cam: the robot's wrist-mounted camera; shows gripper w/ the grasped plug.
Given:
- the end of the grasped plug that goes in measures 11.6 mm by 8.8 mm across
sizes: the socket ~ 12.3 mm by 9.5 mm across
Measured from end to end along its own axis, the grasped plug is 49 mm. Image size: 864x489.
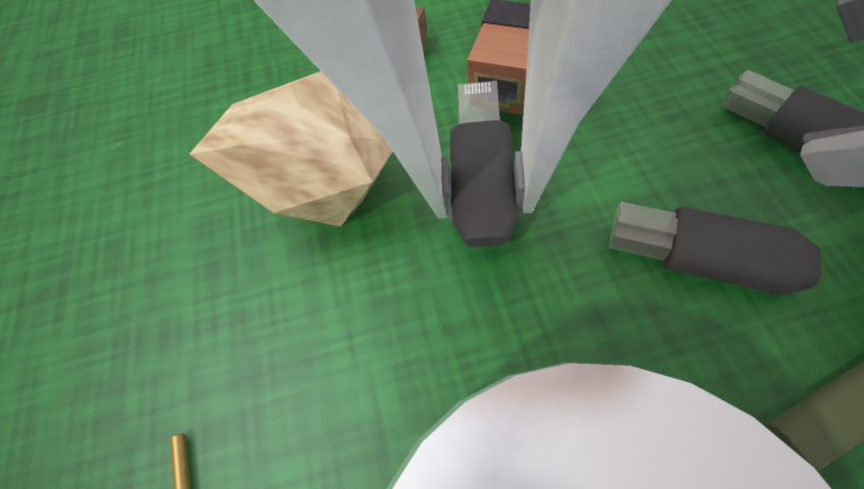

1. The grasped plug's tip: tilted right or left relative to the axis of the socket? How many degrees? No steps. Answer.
left, 21°
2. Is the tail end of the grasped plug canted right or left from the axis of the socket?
right
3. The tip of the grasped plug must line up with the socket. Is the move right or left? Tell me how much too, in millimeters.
right, 6 mm
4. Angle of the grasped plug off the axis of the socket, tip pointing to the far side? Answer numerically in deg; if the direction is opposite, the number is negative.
-4
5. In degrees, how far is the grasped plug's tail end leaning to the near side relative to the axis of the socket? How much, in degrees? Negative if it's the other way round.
-4
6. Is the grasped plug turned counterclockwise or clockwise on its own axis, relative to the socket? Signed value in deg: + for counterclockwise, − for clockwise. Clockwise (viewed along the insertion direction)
0
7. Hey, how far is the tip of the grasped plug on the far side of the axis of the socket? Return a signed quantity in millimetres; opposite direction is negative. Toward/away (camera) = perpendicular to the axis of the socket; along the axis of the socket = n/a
0
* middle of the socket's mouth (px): (497, 88)
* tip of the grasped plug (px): (477, 89)
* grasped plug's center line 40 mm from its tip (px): (484, 210)
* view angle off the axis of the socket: 45°
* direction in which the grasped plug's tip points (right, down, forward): [-0.02, -0.94, 0.34]
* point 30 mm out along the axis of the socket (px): (469, 163)
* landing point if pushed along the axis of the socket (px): (480, 80)
